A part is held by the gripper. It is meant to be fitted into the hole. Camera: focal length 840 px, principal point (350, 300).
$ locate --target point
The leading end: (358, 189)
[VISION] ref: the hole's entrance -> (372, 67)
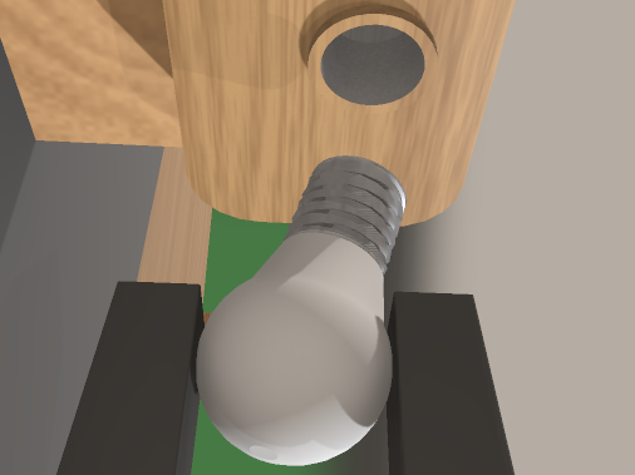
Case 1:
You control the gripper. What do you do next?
Swing the part's rear end 15.6° right and 2.1° away from the camera, pivoting on its leading end. Move the part 2.2 mm right and 5.2 mm toward the camera. Then guide it straight in.
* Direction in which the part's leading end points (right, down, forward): [0.27, -0.80, 0.54]
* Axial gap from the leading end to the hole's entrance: 18.4 mm
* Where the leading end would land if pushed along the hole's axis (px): (357, 94)
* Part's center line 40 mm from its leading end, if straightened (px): (361, 466)
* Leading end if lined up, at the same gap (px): (375, 163)
